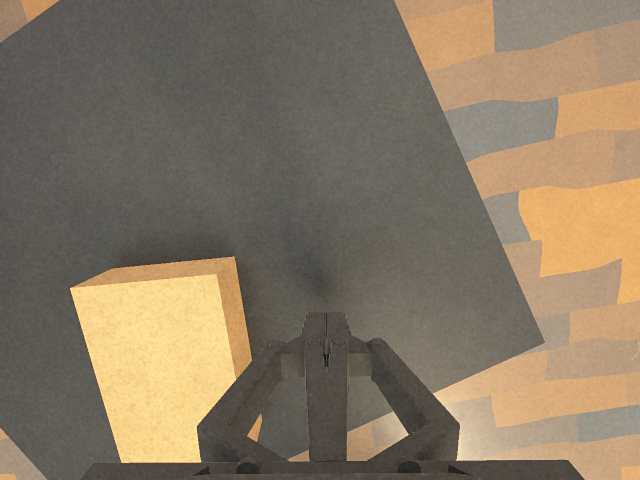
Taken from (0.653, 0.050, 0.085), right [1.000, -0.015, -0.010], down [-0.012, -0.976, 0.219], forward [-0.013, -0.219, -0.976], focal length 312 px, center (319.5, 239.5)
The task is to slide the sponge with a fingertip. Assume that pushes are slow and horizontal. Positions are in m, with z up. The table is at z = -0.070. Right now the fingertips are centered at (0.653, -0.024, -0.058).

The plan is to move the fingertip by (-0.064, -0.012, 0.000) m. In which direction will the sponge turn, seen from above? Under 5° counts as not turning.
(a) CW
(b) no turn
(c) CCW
c

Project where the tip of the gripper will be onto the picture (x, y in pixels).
(200, 344)

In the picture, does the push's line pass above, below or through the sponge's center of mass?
Above it
